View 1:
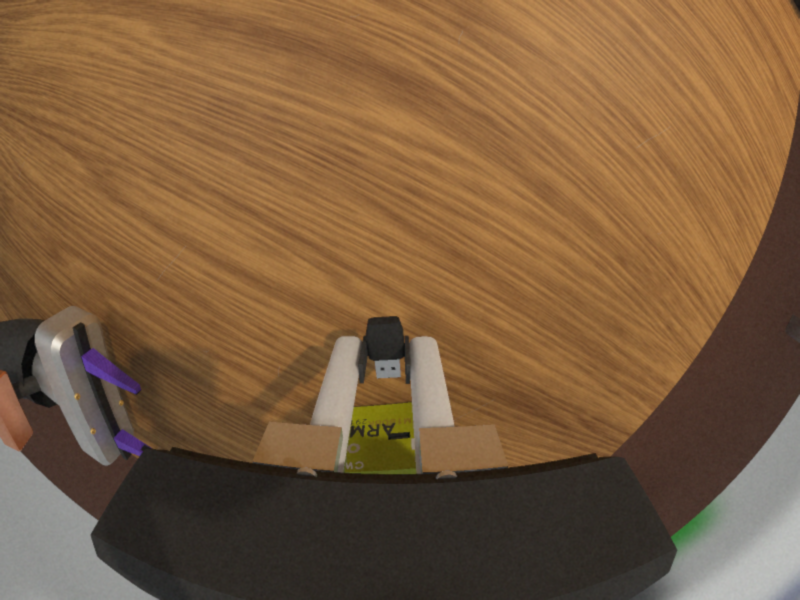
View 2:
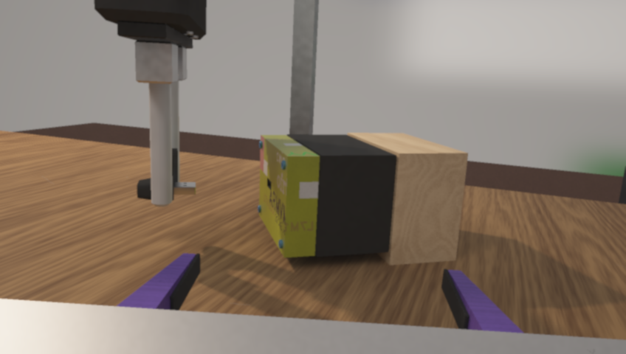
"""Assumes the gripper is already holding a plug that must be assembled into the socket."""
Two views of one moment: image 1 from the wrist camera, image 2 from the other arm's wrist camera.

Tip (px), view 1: [388, 375]
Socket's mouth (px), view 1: [399, 435]
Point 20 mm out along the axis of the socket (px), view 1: [394, 410]
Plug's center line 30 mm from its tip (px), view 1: [383, 321]
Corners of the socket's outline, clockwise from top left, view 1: [388, 433], [410, 431], [410, 438], [388, 439]
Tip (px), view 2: [195, 188]
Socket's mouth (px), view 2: [269, 183]
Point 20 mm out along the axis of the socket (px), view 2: [235, 184]
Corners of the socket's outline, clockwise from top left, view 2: [267, 177], [271, 182], [271, 190], [267, 185]
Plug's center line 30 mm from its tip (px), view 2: [140, 188]
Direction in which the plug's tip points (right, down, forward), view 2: [0.97, -0.01, 0.23]
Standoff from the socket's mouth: 42.6 mm
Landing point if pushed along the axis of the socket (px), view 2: [269, 186]
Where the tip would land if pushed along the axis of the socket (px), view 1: [399, 433]
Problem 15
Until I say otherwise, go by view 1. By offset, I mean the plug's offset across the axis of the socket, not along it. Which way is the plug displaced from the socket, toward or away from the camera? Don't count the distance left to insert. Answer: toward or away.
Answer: away
